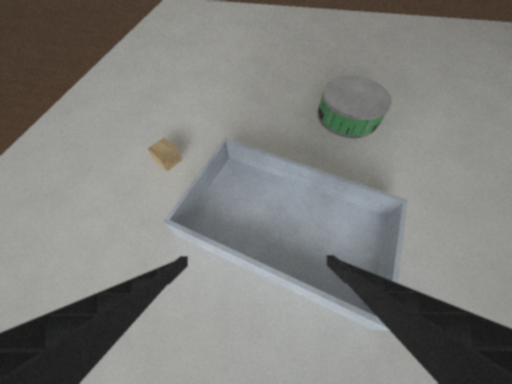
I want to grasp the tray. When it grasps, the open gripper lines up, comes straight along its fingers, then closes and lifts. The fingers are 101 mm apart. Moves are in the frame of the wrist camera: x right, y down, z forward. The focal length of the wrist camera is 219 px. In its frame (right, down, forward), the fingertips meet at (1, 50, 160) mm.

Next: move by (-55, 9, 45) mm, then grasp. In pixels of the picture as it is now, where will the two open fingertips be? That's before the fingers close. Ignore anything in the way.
(143, 255) and (251, 254)

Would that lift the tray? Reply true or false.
false

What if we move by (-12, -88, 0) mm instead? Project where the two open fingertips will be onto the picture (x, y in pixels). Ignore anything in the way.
(171, 140) and (309, 139)

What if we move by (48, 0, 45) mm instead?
(254, 246) and (362, 245)

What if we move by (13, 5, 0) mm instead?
(206, 267) and (344, 266)

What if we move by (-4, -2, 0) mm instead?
(182, 258) and (320, 258)

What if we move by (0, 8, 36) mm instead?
(200, 257) and (313, 257)

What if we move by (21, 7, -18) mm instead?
(211, 280) and (367, 279)

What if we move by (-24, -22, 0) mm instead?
(155, 231) and (294, 230)

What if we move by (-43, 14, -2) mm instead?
(128, 281) and (267, 281)
